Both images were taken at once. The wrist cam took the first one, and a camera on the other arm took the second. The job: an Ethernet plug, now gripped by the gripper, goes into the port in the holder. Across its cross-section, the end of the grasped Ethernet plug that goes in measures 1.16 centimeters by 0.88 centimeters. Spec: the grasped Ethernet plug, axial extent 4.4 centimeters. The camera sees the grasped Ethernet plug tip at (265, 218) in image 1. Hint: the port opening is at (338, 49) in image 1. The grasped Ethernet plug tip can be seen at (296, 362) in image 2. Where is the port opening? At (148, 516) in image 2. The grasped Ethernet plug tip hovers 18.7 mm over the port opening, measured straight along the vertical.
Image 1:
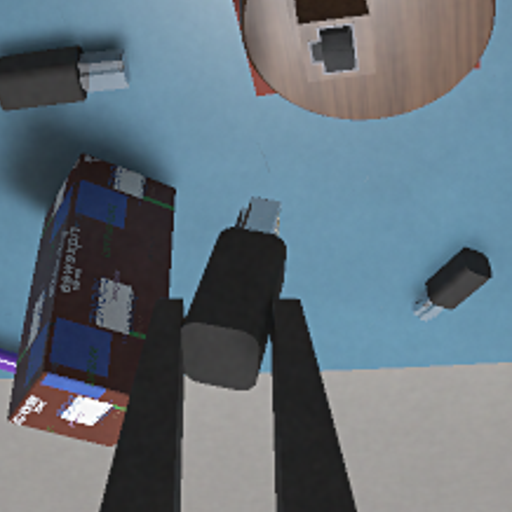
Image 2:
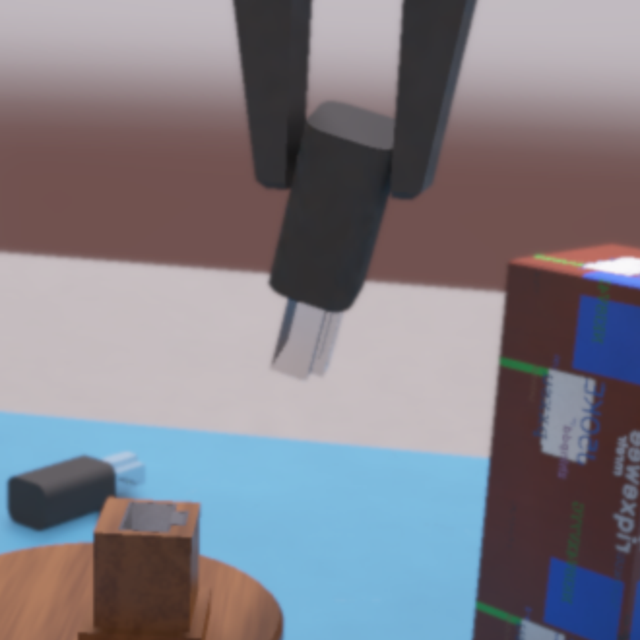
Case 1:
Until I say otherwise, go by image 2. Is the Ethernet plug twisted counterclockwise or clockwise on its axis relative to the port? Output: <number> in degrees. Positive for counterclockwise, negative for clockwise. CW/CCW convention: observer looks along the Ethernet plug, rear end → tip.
-12

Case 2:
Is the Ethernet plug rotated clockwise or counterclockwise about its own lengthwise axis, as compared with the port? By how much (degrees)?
clockwise, 12°

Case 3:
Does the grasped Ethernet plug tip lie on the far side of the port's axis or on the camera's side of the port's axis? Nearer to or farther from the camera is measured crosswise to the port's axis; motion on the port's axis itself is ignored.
far side

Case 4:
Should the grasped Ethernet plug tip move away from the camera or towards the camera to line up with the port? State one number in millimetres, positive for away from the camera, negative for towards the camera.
-29.5

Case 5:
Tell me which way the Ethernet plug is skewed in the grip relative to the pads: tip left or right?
left

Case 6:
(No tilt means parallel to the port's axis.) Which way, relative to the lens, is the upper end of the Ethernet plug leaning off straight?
Toward the lens

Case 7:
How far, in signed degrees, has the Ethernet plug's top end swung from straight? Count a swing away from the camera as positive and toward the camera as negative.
-15°

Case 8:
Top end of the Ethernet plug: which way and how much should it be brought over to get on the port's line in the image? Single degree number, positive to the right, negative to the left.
-10°

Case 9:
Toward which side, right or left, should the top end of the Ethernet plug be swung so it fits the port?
left
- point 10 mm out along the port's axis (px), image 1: (343, 76)
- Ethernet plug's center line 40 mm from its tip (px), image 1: (224, 342)
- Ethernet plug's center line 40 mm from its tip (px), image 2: (351, 148)
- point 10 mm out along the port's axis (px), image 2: (149, 456)
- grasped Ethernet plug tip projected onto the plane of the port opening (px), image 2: (291, 463)
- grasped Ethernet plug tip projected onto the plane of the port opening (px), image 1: (262, 162)
